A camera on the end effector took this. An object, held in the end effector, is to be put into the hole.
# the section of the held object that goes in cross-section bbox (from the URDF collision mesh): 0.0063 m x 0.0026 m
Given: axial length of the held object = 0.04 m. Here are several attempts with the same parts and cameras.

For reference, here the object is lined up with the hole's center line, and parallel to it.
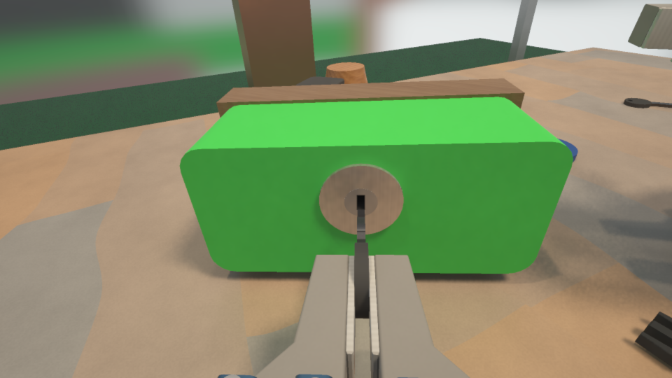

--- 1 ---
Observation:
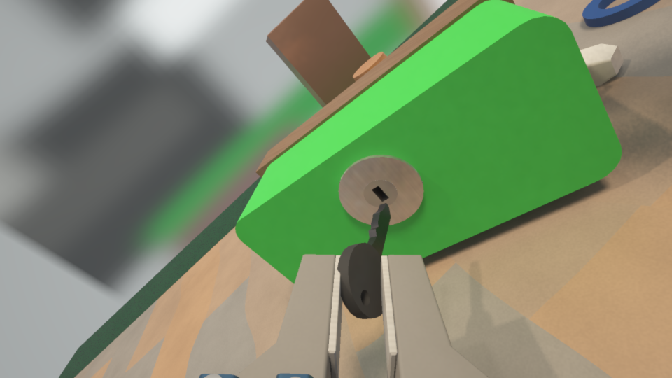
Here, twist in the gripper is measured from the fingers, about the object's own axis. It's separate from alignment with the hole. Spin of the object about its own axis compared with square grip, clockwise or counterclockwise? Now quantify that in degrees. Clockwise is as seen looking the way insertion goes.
counterclockwise, 32.3°
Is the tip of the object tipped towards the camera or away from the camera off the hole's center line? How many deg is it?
towards, 5.0°
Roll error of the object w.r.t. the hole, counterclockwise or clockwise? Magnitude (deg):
clockwise, 5.7°
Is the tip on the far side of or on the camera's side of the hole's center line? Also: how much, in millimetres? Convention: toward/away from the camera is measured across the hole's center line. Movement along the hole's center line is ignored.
camera's side, 1.1 mm

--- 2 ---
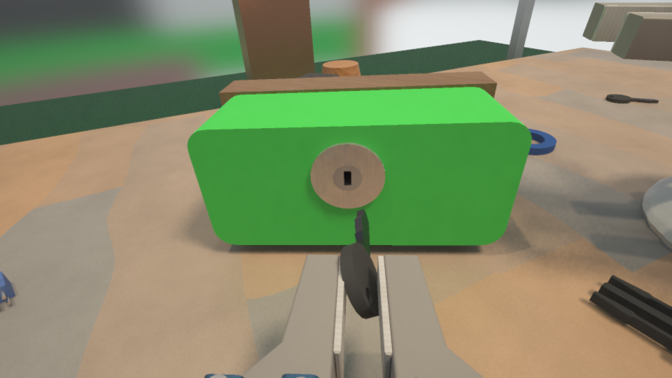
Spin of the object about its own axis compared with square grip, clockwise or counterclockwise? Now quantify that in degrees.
counterclockwise, 25.0°
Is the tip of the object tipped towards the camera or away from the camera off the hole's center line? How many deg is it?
towards, 0.3°
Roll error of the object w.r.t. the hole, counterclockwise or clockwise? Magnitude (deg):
counterclockwise, 25.0°
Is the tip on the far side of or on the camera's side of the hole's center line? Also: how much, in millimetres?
camera's side, 0.2 mm

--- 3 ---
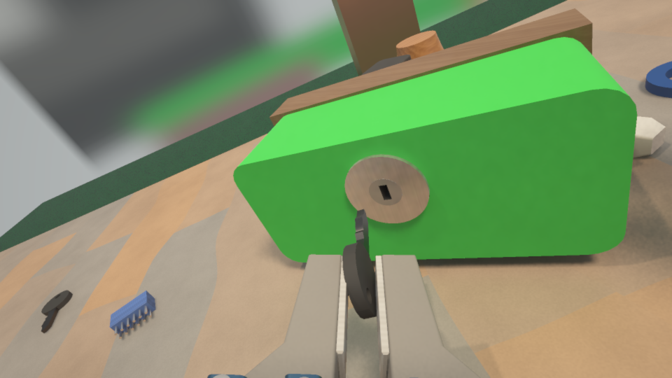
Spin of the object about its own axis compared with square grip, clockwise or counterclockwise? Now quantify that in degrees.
counterclockwise, 20.0°
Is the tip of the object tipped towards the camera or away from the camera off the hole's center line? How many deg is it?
away, 9.2°
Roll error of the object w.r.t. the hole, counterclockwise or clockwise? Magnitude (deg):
counterclockwise, 1.1°
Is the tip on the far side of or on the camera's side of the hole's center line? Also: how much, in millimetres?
far side, 3.4 mm

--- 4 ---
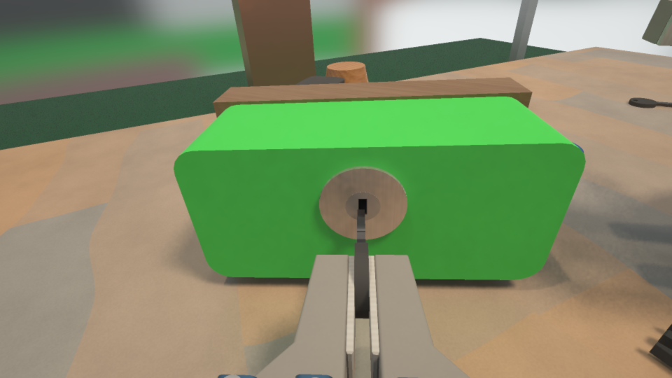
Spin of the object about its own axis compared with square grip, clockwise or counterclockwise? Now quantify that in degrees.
0.0°
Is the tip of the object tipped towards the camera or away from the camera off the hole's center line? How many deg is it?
0.0°
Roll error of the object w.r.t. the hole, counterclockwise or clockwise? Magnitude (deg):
0.0°
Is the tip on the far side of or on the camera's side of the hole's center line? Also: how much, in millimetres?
far side, 1.7 mm

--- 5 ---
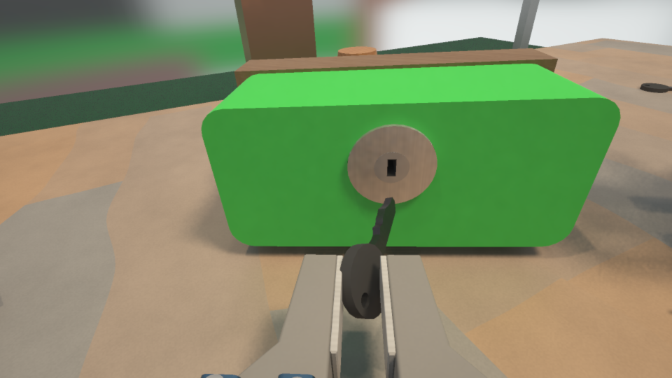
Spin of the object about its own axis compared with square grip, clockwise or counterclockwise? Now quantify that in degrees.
counterclockwise, 28.9°
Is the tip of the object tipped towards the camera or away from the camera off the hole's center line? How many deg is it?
towards, 11.1°
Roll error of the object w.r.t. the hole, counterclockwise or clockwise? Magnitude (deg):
counterclockwise, 26.9°
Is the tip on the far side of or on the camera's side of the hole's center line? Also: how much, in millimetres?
far side, 6.4 mm

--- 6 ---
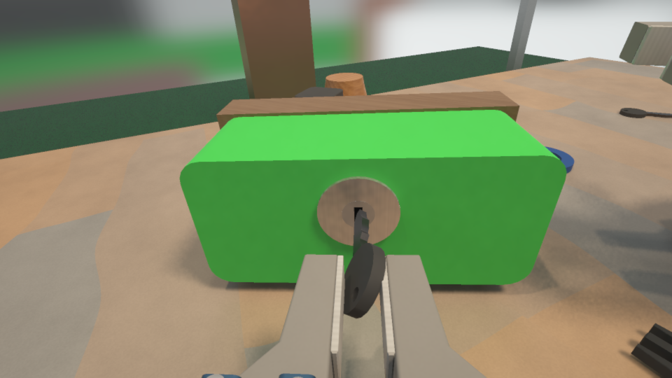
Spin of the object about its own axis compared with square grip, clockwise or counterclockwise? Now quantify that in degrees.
clockwise, 29.2°
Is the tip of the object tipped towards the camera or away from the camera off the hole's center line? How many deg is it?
towards, 0.5°
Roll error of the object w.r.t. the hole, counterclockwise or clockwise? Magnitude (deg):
clockwise, 29.2°
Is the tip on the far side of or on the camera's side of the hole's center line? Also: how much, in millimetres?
camera's side, 4.1 mm

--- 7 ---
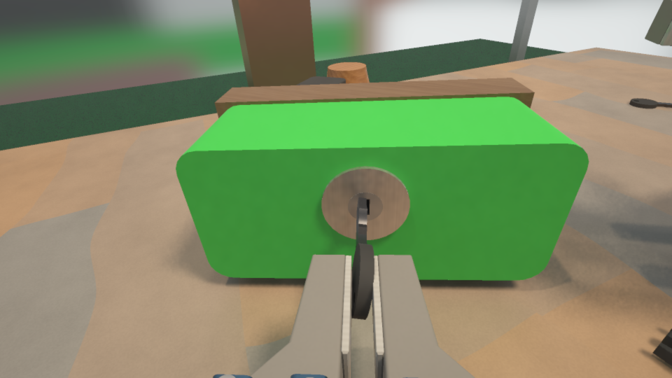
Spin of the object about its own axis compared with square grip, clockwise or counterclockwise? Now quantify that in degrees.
clockwise, 9.7°
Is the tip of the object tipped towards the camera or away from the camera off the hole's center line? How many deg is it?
towards, 11.9°
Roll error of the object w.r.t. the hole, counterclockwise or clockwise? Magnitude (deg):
clockwise, 9.8°
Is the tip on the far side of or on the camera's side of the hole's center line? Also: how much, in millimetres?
camera's side, 4.0 mm
